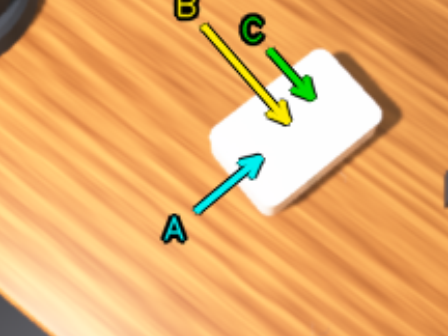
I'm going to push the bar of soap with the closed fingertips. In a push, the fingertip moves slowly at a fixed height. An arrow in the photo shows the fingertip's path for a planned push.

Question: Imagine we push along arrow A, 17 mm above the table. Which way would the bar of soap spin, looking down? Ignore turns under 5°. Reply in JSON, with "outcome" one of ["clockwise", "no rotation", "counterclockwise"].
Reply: {"outcome": "no rotation"}
